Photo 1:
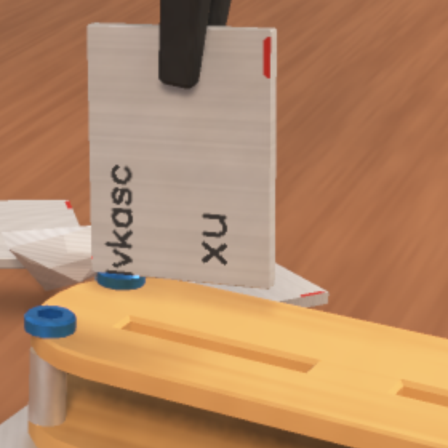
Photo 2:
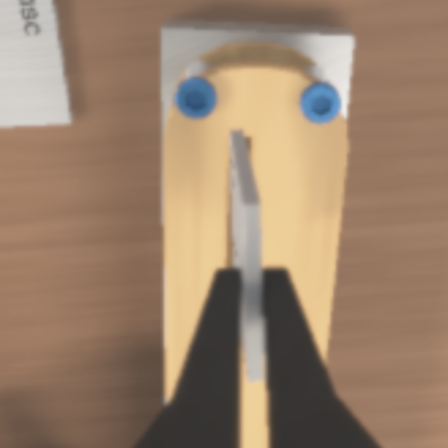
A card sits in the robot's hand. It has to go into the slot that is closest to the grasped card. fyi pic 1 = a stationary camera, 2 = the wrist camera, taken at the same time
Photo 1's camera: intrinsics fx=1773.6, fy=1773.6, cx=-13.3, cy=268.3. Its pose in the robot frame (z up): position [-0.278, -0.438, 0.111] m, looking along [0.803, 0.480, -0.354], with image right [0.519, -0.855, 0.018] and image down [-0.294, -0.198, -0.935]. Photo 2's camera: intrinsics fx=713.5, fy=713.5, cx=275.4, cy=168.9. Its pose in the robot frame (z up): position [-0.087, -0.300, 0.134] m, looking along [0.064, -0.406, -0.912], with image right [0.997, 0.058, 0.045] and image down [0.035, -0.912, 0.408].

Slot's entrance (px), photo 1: [214, 343]
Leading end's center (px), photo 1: [181, 278]
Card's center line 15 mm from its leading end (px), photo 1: [180, 162]
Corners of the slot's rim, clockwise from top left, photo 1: [117, 326], [130, 317], [314, 360], [303, 370]
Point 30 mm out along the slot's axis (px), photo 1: [229, 115]
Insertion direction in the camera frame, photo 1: [-0.02, 0.94, 0.35]
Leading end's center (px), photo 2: [238, 200]
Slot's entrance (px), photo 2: [238, 206]
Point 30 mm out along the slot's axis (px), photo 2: [237, 307]
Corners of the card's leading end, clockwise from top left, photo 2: [229, 129], [242, 128], [246, 267], [233, 268]
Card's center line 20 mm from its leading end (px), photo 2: [246, 253]
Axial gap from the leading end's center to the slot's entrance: 8 mm
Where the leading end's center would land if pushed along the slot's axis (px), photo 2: [238, 180]
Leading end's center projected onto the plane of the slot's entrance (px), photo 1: [177, 334]
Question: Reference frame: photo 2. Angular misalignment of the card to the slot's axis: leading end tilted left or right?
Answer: Left
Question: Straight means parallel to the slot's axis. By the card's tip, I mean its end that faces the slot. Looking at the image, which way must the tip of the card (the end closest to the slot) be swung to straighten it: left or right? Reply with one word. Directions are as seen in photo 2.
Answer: right
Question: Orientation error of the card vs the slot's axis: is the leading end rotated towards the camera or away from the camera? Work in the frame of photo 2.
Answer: Away
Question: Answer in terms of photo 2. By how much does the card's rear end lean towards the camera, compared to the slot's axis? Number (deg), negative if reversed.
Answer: +5
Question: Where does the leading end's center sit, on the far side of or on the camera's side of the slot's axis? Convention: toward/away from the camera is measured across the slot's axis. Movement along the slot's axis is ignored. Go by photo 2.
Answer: Camera's side
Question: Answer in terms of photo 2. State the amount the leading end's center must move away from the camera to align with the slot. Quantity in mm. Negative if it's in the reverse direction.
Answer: +5
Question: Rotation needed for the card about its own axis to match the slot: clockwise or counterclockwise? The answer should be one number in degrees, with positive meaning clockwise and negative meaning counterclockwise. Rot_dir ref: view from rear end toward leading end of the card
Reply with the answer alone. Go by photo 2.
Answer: +3
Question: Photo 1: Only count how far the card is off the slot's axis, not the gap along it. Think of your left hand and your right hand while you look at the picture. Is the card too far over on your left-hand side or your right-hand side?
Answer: It's too far over on the left-hand side.
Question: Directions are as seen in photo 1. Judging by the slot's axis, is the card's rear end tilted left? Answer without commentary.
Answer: Yes
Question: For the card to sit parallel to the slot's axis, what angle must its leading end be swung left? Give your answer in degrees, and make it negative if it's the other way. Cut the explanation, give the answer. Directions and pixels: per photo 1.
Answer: +4
